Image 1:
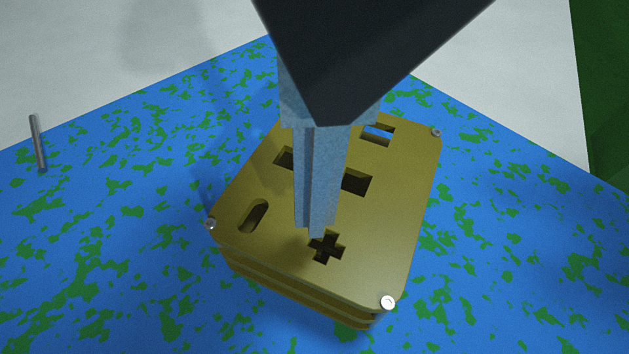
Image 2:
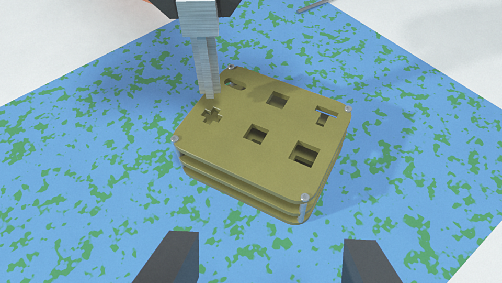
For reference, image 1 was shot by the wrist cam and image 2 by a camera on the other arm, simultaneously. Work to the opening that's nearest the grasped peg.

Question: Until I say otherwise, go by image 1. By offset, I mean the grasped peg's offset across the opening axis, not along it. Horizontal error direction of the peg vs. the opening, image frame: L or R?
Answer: L

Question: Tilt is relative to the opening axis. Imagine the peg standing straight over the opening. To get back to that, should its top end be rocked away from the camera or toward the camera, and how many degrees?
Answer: Toward the camera, 2 degrees.

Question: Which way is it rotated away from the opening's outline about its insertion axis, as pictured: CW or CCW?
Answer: CCW

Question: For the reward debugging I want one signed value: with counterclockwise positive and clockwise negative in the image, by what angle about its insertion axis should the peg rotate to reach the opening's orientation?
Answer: -30°
